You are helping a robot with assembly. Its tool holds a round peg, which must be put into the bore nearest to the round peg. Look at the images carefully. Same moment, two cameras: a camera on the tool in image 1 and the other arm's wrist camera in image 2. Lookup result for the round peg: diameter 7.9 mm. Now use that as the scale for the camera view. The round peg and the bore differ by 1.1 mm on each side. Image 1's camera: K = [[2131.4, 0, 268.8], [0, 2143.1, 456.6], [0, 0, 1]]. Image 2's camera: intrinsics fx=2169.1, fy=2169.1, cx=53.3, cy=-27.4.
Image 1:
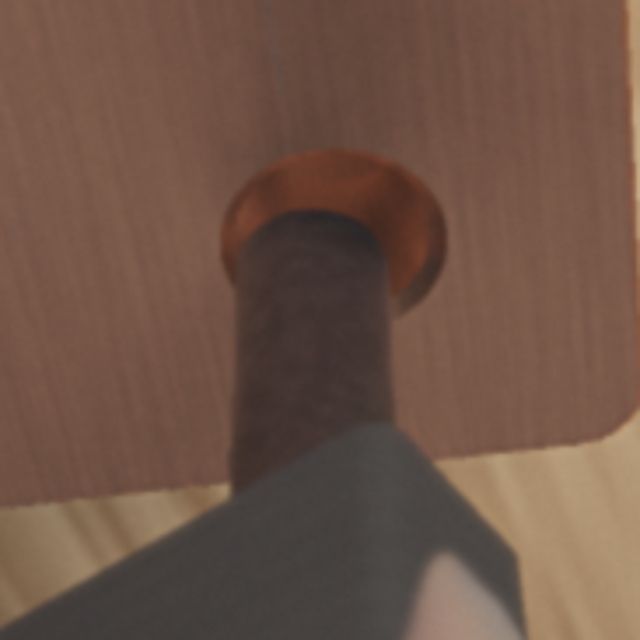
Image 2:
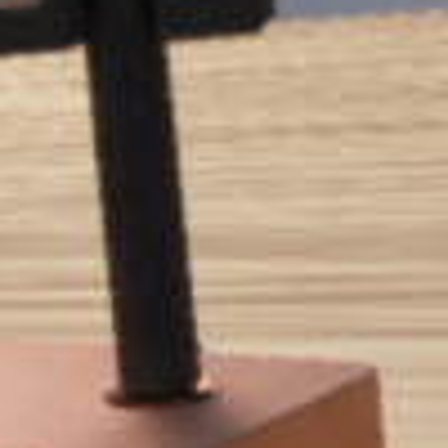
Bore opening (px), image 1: [333, 245]
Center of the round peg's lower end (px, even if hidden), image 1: [311, 259]
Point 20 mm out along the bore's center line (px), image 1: [341, 509]
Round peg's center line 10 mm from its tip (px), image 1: [313, 382]
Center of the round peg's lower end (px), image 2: [161, 395]
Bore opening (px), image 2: [164, 392]
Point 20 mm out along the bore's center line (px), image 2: [142, 183]
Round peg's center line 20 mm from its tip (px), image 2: [139, 184]
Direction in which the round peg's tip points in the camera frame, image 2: [0.10, 0.99, 0.04]
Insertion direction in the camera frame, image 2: [0.10, 0.99, 0.04]
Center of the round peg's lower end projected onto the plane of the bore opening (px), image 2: [161, 396]
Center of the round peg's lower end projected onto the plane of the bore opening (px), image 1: [311, 257]

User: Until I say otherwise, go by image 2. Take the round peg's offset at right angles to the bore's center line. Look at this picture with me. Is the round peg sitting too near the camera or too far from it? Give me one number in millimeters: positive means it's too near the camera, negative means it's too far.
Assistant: +1.4 mm

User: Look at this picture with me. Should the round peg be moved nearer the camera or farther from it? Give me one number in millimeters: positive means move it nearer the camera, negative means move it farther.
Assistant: -1.4 mm

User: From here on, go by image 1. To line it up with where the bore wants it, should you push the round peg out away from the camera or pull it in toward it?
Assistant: Pull in
